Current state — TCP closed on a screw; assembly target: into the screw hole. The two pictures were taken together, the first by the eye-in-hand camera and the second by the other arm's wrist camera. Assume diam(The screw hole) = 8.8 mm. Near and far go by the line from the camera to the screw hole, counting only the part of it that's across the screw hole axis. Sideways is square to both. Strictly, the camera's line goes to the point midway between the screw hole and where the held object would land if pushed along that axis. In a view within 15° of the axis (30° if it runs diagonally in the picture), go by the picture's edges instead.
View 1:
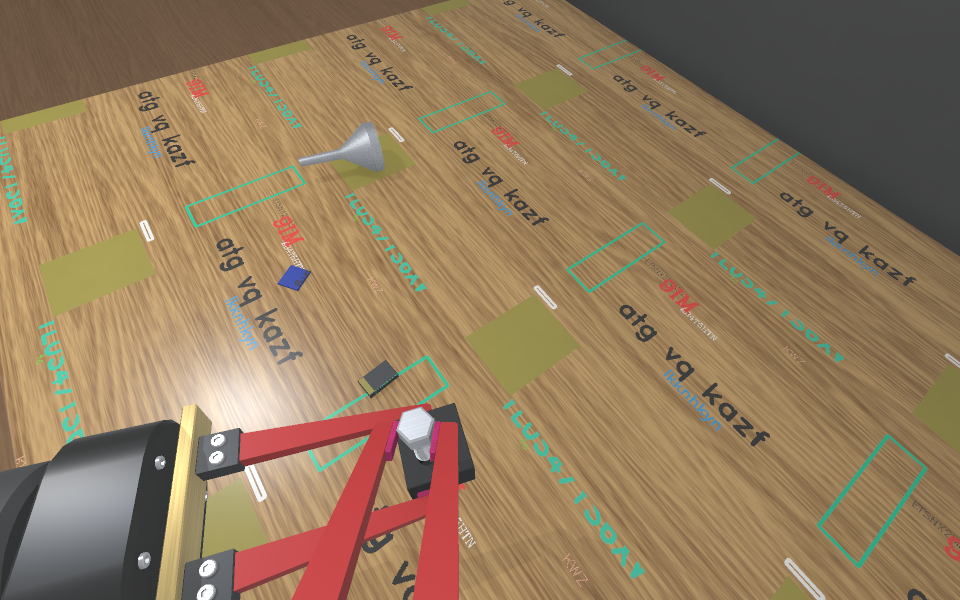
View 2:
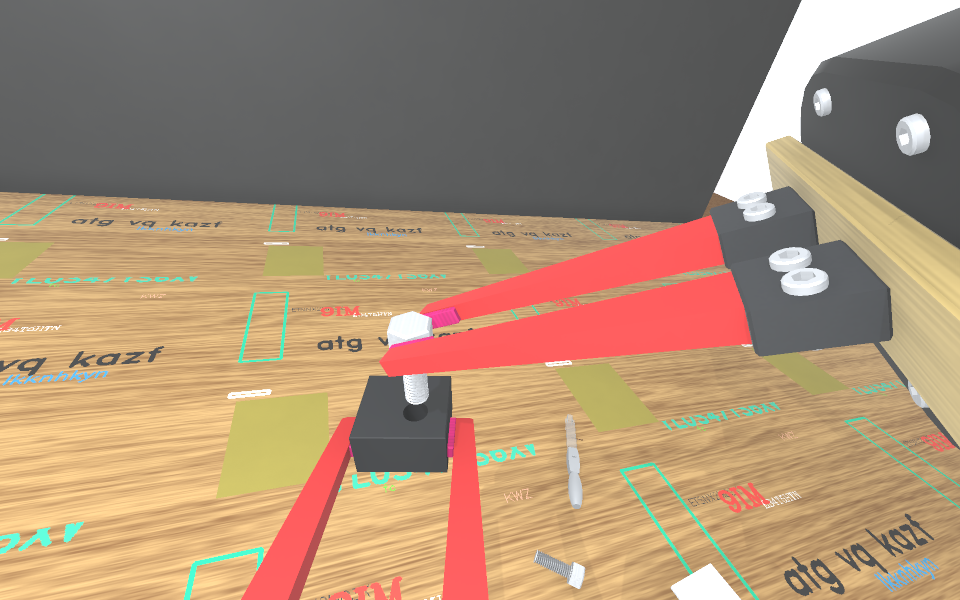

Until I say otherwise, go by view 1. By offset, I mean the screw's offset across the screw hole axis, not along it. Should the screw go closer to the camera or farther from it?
Farther
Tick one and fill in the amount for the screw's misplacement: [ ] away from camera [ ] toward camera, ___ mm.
Toward camera, 1.2 mm
